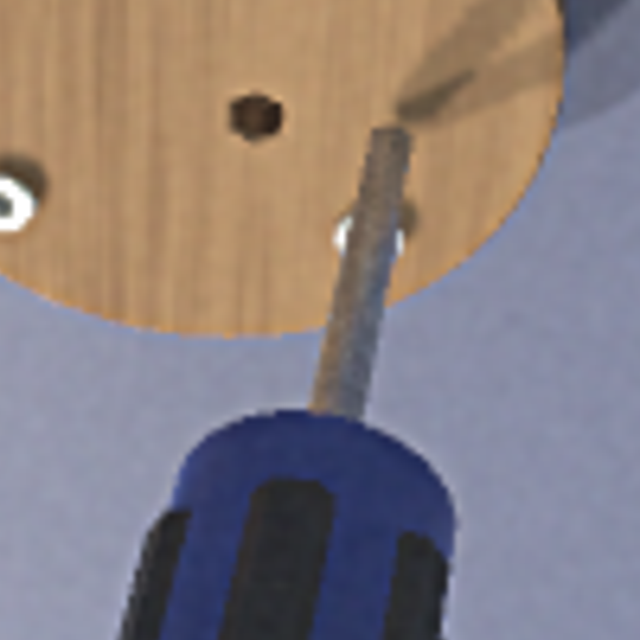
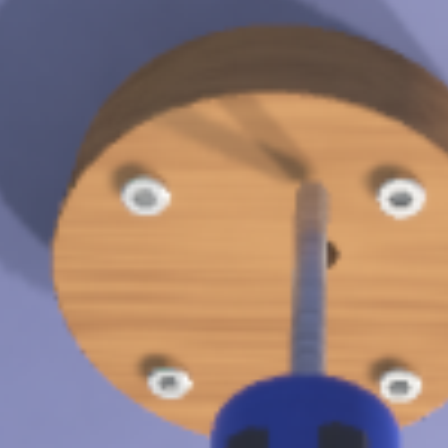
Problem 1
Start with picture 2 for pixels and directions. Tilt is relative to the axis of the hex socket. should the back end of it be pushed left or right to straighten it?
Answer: left
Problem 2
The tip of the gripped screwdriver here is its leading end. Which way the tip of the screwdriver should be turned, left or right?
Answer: It should be turned to the right.
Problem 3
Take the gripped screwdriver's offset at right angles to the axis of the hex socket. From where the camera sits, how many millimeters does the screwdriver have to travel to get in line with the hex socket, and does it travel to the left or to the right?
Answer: 1.7 mm, to the right
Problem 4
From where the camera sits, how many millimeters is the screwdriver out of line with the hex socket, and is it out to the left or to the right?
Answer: 1.7 mm, to the left
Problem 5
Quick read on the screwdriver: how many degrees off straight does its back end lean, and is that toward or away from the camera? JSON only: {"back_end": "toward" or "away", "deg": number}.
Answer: {"back_end": "away", "deg": 2}
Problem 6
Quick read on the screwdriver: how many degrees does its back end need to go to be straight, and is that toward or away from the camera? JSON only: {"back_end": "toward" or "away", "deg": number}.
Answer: {"back_end": "toward", "deg": 2}
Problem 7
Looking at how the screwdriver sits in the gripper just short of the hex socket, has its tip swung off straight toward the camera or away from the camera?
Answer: Its tip has swung 2° toward the camera.
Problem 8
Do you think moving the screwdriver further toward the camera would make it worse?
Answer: Yes
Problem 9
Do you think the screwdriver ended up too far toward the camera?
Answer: Yes
